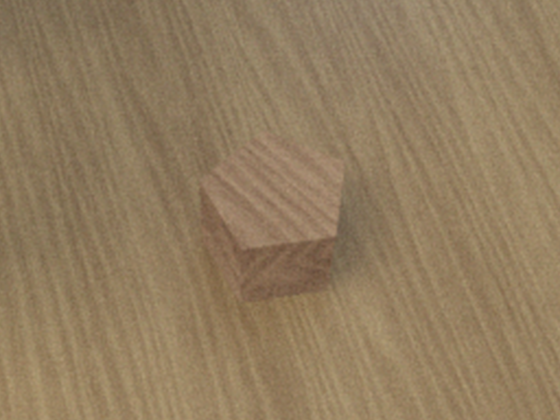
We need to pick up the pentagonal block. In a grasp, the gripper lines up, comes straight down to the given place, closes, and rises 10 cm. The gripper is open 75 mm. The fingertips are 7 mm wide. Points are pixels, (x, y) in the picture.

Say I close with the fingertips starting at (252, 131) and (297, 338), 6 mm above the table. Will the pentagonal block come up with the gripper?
Yes
